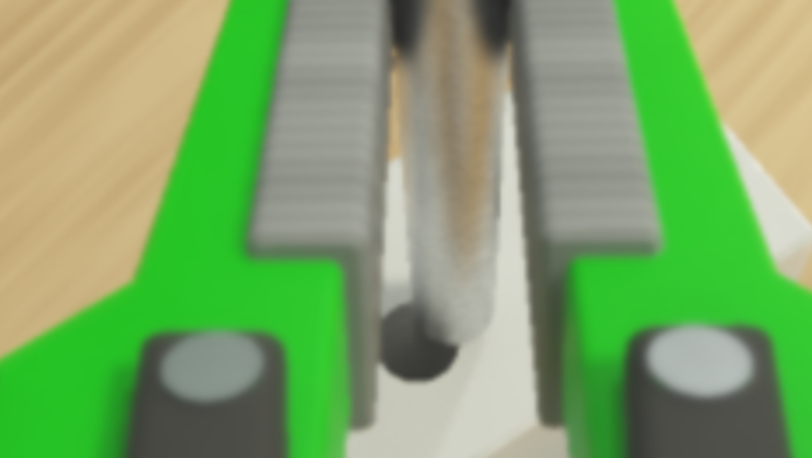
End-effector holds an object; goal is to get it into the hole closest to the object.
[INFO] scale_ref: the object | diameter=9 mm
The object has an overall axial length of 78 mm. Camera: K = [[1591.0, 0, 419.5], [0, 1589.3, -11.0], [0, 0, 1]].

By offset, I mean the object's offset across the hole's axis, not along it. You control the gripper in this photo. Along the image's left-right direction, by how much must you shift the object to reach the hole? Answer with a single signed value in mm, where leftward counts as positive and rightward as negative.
+4.1 mm
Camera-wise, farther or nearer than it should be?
Farther
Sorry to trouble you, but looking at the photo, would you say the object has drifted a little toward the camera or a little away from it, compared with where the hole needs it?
away
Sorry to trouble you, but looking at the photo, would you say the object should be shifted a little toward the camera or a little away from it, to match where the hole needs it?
toward
